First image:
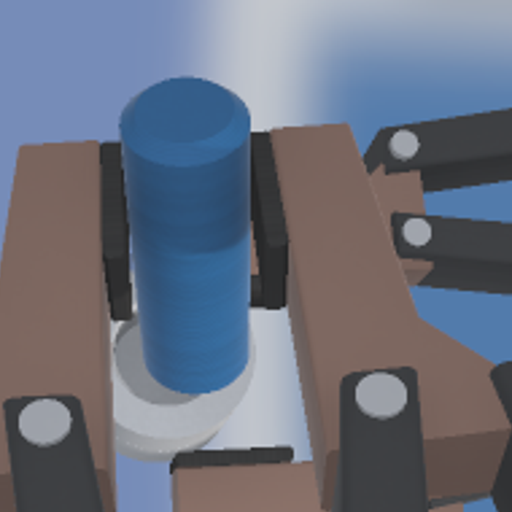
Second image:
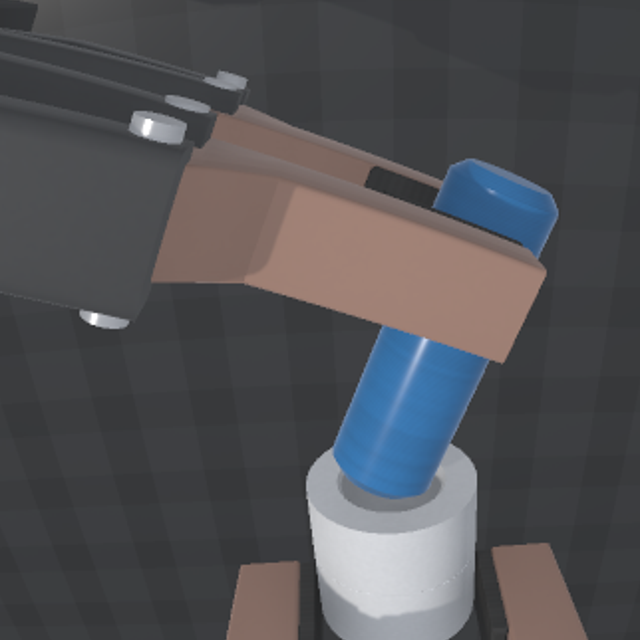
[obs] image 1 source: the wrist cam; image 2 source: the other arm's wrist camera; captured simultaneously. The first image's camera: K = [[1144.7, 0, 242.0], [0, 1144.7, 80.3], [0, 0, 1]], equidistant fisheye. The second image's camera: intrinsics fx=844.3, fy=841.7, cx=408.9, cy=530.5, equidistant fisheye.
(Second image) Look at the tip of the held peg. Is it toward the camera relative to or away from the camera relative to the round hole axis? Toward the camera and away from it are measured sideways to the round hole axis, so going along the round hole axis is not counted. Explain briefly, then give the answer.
The second image: tip at (377, 476), round hole at (391, 478)
The first image: tip at (196, 358), round hole at (166, 350)
Let g be the gap along the axis, d the offset away from the second image's camera, and s the offset to the right in the second image
s ≈ -1.9 mm
In the second image it looks 0.4 mm out along the axis: 0.8 g + 0.6 d + 0.01 s = 0.4
In the first image it looks 4.1 mm across the axis (right is positive): -0.94 d - 0.33 s = 4.1
Solving: g = 3.3 mm, d = -3.7 mm
Final answer: toward
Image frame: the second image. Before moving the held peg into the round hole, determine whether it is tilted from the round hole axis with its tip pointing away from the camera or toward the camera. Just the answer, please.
toward
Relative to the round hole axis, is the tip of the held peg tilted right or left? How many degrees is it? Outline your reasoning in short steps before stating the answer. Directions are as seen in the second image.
Tip at (377, 476)
30 mm back along its center line: (465, 277)
If it were straight, that would be at (365, 271)
The difference has a component of 101.3 px right
At about 8.37 px/mm, that's 101.3 / 8.37 = 12.1 mm
Its tail end leans asin(12.1 / 30) = 24° that way, so its tip points left
Final answer: left, 24 degrees
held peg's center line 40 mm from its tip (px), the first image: (185, 135)
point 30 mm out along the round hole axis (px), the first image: (187, 287)
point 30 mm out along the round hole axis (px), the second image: (382, 283)
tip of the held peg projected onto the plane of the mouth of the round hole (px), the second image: (378, 494)
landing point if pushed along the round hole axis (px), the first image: (194, 363)
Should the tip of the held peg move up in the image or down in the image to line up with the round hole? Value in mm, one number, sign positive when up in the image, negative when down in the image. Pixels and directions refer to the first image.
1.8
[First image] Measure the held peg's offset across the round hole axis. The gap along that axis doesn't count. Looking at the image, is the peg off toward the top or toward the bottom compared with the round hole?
It's off toward the bottom of the image.
